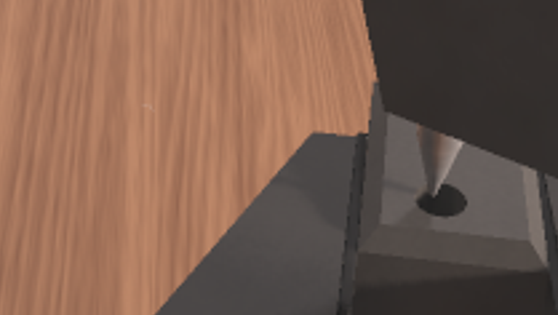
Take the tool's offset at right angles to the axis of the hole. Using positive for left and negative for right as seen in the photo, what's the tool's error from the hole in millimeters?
+0.8 mm
